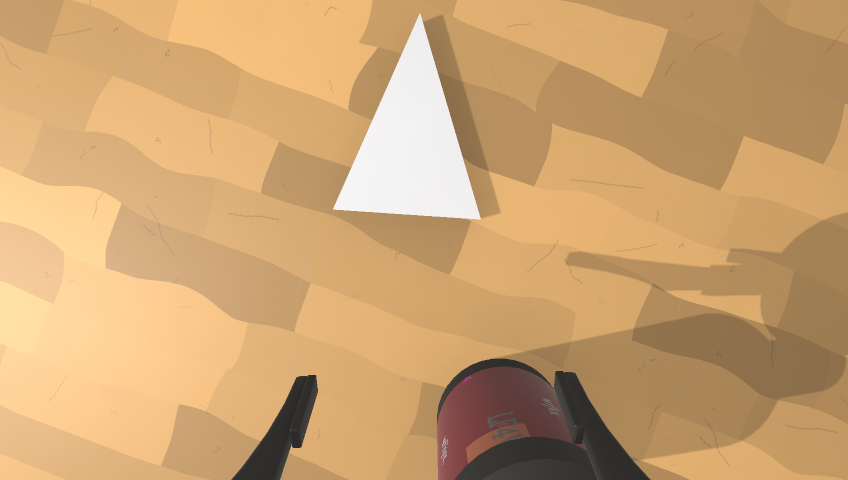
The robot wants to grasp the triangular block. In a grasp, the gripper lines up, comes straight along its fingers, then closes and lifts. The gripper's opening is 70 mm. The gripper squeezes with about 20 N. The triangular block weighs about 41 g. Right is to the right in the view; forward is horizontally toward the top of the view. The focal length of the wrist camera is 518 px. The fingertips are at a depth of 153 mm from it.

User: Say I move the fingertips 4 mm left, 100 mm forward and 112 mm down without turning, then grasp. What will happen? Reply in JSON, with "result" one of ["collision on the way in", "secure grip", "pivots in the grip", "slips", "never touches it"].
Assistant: {"result": "secure grip"}
